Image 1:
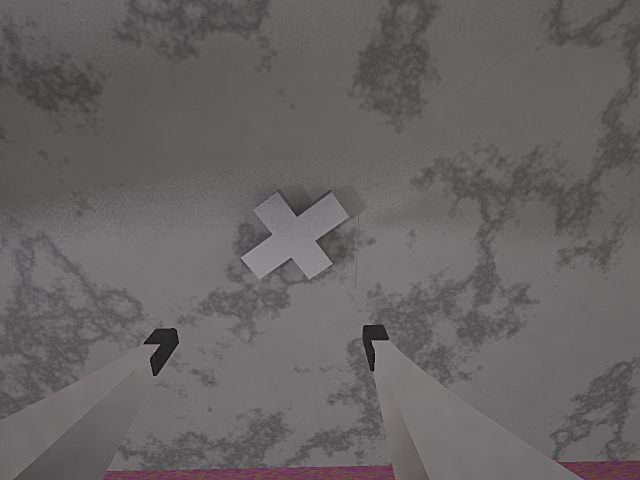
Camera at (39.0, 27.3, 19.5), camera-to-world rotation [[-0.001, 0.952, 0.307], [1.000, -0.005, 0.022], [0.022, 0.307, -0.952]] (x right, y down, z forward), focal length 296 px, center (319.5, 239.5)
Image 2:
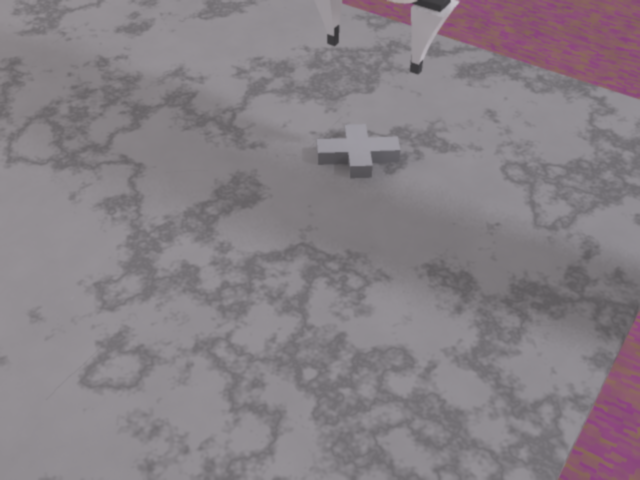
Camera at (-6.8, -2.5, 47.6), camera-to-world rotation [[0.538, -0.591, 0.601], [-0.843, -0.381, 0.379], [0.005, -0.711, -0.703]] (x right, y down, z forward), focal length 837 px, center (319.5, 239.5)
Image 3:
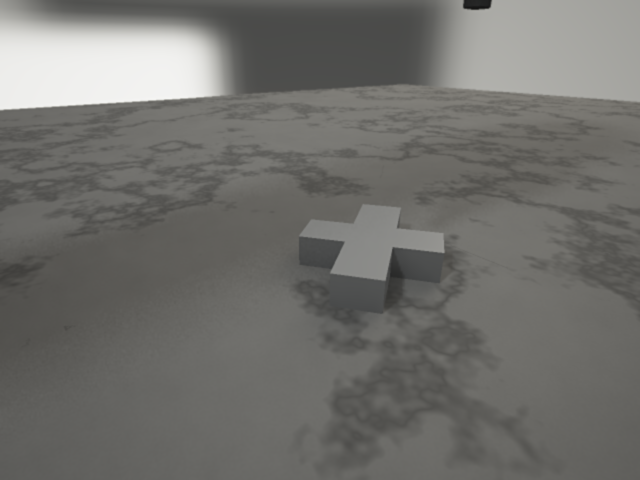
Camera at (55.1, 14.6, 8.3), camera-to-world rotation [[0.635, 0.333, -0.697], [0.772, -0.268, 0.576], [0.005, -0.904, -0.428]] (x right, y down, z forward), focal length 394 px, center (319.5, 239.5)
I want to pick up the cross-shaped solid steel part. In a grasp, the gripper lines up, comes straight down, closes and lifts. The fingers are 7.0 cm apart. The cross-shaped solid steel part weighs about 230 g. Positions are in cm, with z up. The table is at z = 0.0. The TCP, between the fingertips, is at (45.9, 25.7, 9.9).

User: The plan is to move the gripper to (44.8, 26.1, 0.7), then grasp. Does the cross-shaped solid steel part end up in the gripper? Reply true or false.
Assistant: true

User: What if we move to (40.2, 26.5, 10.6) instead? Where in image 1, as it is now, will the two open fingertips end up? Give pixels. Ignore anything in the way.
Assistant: (170, 186) and (404, 185)

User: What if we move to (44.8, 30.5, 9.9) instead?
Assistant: (305, 307) and (491, 304)

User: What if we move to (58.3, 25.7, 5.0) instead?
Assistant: (237, 449) and (342, 446)

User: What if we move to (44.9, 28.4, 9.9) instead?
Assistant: (248, 310) and (435, 307)
